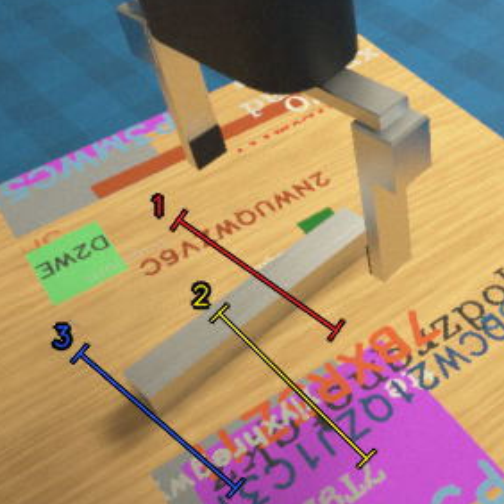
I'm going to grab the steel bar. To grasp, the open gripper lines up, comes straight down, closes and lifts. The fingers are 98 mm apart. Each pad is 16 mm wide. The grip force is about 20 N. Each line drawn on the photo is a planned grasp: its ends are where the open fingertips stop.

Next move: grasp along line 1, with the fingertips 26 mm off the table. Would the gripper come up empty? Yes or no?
Yes
